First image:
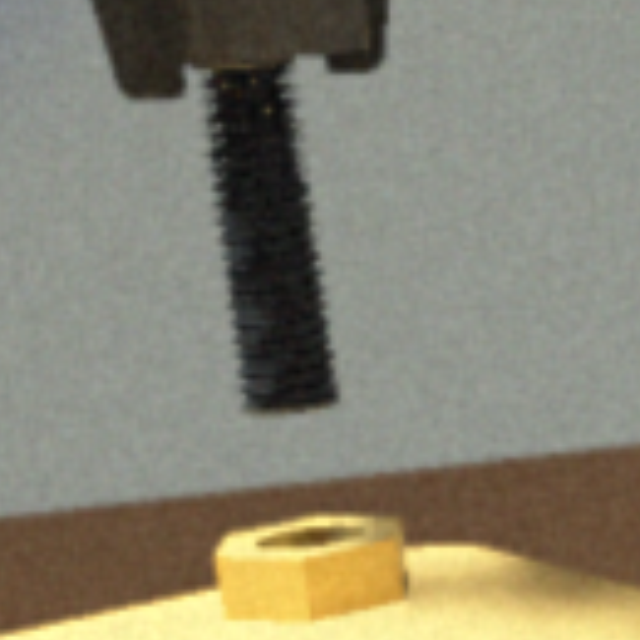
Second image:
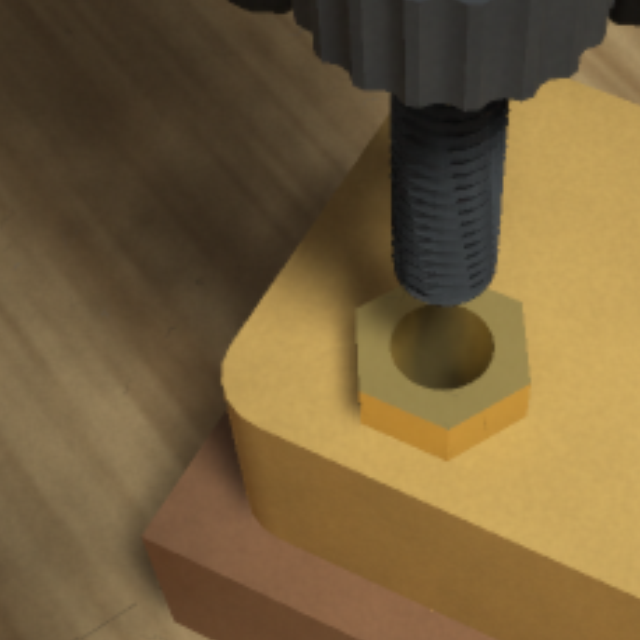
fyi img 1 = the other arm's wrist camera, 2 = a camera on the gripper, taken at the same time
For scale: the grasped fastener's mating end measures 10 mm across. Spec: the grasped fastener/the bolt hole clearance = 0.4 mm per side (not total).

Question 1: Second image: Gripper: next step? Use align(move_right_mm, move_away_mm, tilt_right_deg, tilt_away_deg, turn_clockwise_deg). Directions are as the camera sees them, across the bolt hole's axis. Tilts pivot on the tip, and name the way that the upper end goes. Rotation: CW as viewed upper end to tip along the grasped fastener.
align(0.0, -0.2, 0, -1, 0)
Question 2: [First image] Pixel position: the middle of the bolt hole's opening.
[309, 537]
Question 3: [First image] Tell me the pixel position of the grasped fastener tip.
[291, 406]
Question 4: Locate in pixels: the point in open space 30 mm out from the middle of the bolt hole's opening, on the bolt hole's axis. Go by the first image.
[263, 232]
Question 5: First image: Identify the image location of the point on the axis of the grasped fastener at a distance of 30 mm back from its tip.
[247, 92]
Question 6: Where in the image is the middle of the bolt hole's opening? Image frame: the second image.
[442, 345]
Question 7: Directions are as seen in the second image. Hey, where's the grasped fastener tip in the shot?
[444, 266]
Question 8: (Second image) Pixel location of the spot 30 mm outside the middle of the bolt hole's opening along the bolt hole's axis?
[448, 146]
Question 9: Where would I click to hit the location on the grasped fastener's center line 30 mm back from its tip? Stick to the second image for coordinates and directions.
[451, 23]
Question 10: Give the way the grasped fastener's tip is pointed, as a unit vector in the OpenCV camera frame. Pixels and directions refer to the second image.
[-0.03, 0.48, 0.88]
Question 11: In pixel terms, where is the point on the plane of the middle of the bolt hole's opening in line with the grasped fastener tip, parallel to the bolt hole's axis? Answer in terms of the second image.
[442, 343]
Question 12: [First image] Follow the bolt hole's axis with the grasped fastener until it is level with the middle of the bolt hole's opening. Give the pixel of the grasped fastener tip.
[311, 537]
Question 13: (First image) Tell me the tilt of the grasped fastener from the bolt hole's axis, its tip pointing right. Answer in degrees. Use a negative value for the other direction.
0
